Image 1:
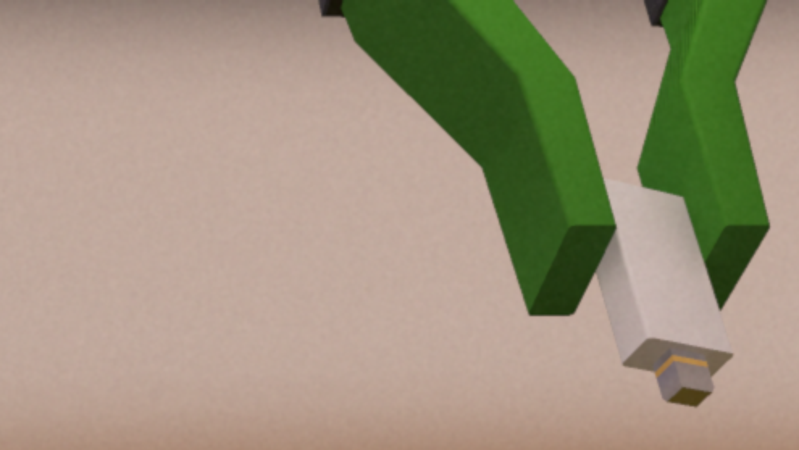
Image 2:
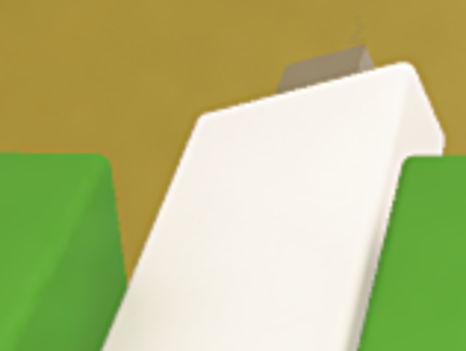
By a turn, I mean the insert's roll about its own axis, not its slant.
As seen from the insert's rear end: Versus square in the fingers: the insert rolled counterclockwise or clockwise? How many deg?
Counterclockwise, 17 degrees
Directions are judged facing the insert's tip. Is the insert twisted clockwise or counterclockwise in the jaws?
Clockwise
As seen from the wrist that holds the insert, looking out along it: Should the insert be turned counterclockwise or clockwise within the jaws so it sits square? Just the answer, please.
Clockwise
